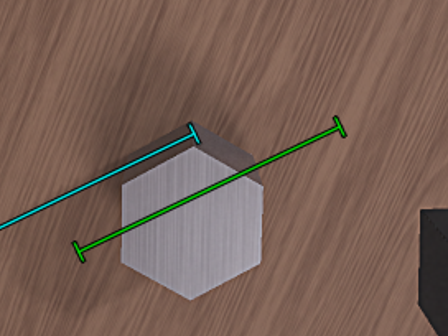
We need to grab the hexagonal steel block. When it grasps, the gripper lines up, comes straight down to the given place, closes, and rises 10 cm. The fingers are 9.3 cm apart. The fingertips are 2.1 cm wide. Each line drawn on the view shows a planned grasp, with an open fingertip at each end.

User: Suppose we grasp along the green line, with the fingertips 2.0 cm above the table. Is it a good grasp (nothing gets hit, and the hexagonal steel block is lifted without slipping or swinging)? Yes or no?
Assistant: Yes
